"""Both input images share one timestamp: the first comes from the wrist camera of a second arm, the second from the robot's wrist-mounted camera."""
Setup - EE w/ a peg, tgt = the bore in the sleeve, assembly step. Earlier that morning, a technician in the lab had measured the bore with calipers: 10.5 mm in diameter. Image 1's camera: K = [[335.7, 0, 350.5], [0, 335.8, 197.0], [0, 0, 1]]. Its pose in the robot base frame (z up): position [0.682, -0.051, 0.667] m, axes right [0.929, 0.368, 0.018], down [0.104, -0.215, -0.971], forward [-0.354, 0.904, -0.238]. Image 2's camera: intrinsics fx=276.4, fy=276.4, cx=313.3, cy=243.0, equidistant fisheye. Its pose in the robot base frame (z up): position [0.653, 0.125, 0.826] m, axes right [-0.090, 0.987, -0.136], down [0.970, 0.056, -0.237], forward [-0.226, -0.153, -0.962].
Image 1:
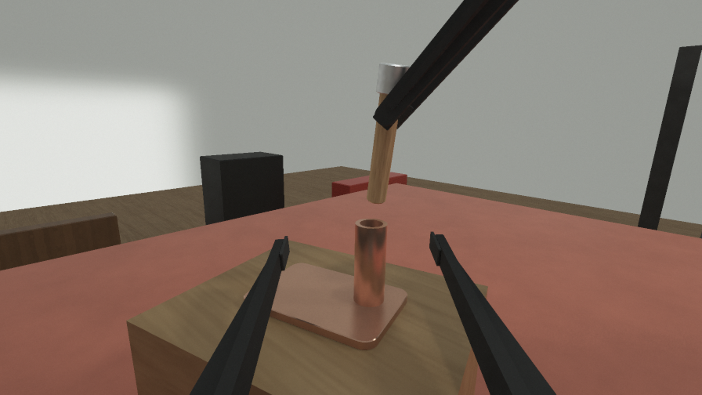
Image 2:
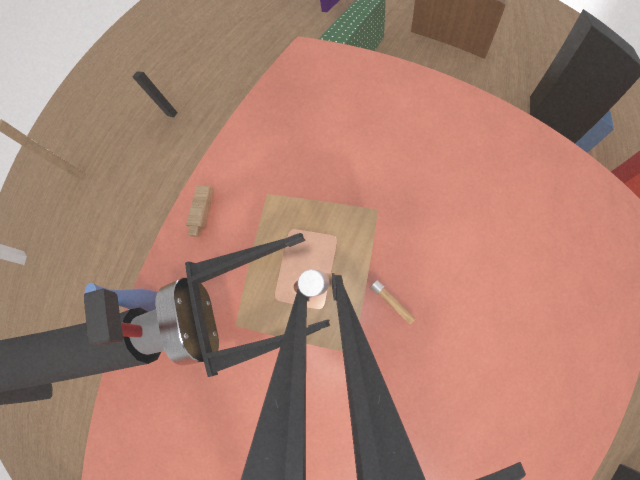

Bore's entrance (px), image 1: (371, 223)
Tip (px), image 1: (375, 200)
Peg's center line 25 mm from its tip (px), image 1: (382, 154)
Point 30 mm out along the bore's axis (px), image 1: (373, 156)
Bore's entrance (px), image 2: (300, 286)
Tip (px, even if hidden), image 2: (336, 280)
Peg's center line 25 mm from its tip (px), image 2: (328, 281)
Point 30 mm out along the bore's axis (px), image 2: (291, 282)
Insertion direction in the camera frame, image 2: [0.14, 0.24, 0.96]
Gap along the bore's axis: 3.6 mm
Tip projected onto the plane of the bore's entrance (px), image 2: (336, 281)
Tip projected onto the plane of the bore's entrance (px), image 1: (375, 207)
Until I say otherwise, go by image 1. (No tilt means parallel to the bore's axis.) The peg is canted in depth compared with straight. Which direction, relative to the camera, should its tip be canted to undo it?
Toward the camera
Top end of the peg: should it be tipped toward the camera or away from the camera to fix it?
away
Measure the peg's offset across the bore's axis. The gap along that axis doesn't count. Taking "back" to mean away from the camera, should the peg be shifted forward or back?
forward
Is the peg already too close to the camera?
No
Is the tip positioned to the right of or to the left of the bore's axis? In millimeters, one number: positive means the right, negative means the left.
+1.8
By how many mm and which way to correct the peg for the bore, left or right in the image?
1.8 mm left
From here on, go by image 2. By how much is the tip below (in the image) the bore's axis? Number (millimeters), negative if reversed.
-4.0
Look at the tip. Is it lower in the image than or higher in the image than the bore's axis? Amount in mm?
4.0 mm higher
